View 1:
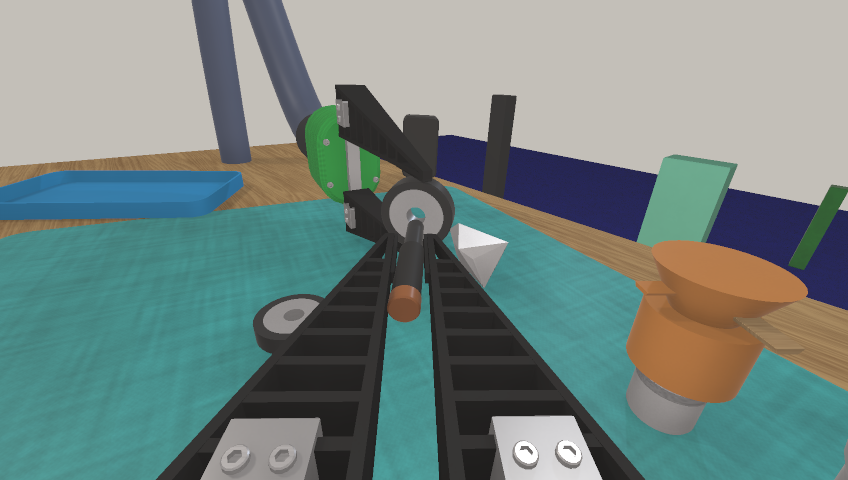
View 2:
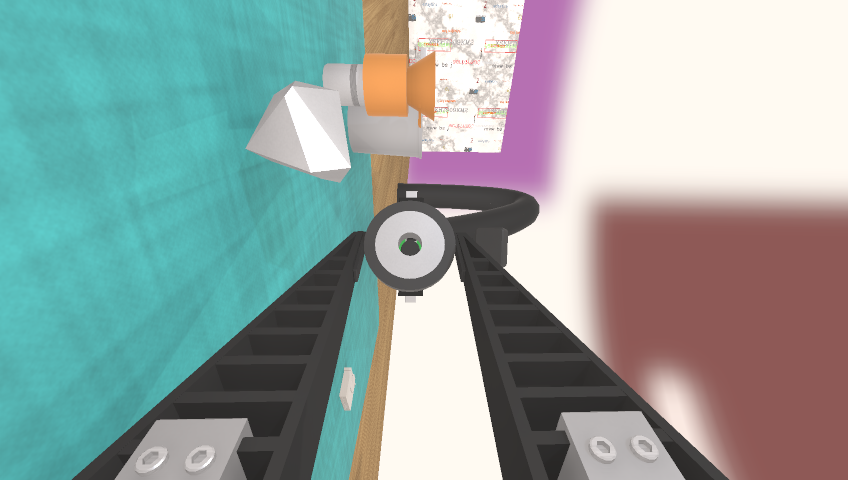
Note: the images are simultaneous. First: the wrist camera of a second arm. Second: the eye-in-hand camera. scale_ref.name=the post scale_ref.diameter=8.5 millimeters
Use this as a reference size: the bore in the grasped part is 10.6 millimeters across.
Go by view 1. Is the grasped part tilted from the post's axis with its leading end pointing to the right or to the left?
left
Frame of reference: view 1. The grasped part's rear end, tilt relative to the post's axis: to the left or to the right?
right
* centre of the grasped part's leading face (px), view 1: (415,216)
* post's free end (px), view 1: (415,227)
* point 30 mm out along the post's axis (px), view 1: (418,205)
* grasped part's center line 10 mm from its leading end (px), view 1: (419,209)
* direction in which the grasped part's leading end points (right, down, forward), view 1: [-0.20, 0.44, -0.88]
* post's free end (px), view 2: (410,248)
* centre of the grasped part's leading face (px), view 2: (410,248)
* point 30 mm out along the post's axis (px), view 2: (410,245)
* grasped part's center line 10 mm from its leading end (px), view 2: (410,244)
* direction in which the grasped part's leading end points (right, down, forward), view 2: [-0.05, 0.23, 0.97]
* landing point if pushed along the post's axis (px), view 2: (410,249)
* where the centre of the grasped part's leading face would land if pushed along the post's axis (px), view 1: (414,227)
